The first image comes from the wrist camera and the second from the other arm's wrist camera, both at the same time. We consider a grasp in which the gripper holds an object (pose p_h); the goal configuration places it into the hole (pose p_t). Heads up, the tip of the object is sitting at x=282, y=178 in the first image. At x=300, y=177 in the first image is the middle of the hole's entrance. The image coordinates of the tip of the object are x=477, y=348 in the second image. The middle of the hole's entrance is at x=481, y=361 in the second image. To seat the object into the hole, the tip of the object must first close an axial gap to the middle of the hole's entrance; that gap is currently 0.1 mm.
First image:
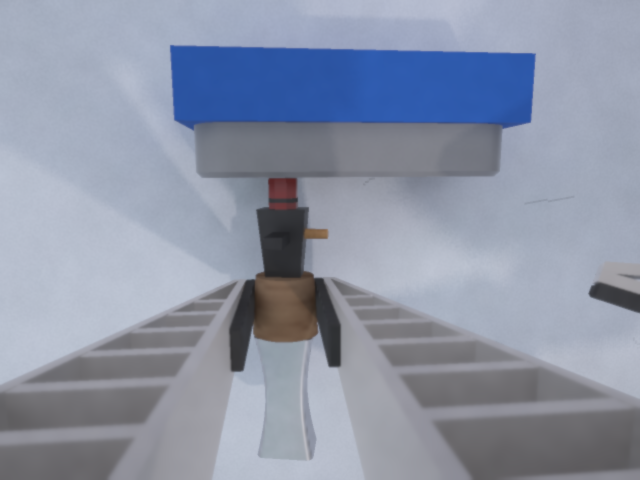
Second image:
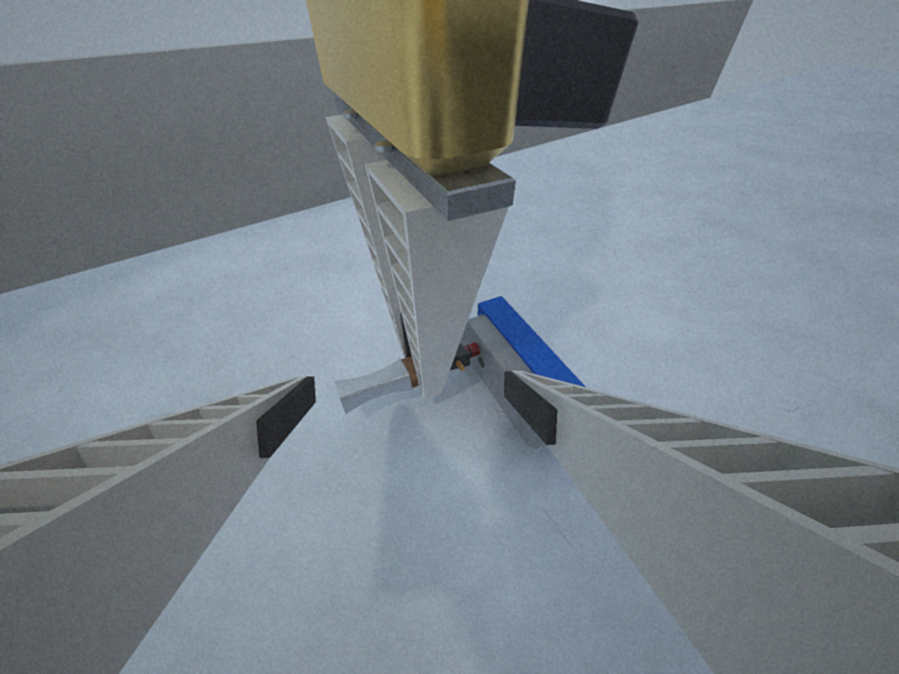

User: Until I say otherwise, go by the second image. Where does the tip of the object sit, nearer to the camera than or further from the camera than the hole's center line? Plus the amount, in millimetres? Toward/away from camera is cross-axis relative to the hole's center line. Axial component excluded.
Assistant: Nearer, 1.6 mm
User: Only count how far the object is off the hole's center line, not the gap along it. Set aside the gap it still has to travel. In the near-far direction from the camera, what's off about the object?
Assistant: It's too near the camera.
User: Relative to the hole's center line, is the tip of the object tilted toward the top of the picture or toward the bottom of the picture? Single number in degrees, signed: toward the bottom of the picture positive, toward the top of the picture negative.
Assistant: 0
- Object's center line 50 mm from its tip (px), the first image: x=286, y=365
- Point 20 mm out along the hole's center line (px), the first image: x=301, y=251
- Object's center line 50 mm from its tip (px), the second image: x=388, y=380
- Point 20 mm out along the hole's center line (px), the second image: x=447, y=373
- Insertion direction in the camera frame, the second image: [0.91, -0.31, 0.27]
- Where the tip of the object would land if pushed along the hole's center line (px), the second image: x=477, y=348
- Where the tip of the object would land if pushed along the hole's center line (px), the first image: x=282, y=177
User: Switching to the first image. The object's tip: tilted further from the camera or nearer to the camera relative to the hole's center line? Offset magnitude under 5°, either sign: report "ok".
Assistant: ok
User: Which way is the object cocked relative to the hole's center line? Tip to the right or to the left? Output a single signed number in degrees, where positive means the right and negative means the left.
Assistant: 0
